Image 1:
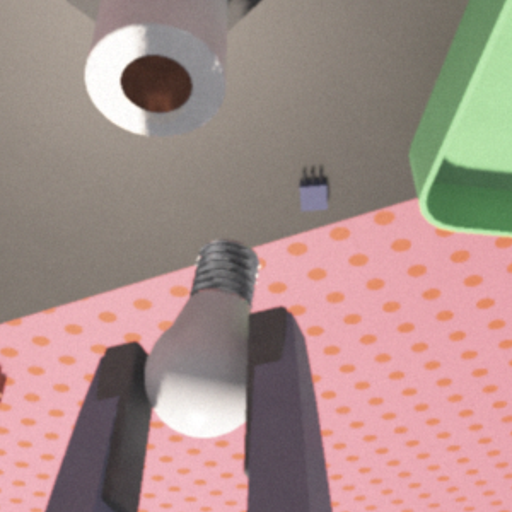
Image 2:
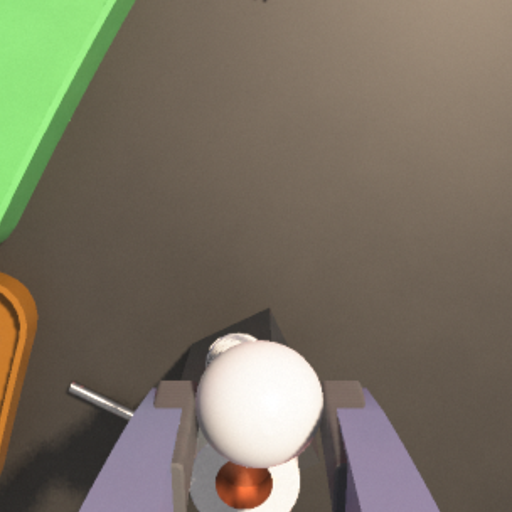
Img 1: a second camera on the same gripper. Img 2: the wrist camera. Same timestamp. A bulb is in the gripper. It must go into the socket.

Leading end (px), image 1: (229, 256)
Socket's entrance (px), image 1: (156, 84)
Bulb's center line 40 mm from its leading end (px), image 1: (194, 426)
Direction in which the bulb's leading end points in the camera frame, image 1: [0.13, -0.78, 0.61]
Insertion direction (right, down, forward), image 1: [-0.03, -0.75, 0.67]
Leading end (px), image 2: (236, 362)
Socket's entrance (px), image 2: (244, 484)
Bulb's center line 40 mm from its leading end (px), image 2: (270, 424)
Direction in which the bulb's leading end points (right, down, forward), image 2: [-0.17, -0.25, 0.95]
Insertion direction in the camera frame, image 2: [0.00, -0.25, 0.97]
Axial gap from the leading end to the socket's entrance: 17.0 mm
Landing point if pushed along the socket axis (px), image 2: (238, 342)
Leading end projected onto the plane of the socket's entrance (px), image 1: (230, 201)
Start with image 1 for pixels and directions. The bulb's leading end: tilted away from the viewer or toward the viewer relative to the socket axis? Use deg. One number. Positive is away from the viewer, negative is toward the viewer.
-5
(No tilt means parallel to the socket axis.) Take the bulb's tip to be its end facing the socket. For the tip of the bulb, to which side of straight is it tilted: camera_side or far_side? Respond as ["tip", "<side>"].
["tip", "camera_side"]
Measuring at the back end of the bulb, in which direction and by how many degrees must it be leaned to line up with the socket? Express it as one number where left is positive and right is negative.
-9°
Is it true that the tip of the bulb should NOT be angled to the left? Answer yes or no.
no
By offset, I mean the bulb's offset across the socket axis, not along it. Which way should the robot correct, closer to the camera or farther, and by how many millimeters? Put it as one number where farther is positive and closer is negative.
-32.4 mm
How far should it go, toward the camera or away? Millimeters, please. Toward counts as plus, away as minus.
+32.4 mm
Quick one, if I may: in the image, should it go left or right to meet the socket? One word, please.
left
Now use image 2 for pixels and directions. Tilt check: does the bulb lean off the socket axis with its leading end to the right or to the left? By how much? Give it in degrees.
Left, 10°
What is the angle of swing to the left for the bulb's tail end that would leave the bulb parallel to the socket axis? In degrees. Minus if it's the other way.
10
